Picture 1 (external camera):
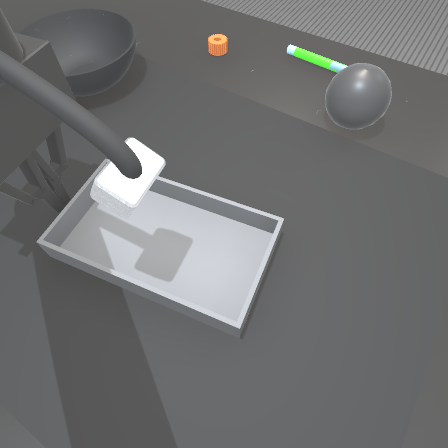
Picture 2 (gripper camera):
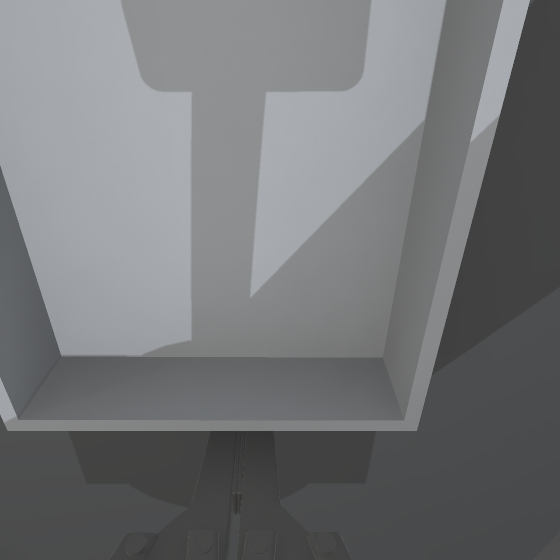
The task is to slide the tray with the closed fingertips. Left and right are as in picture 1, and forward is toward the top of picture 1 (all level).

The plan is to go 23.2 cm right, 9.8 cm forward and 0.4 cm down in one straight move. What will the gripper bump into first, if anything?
The tray
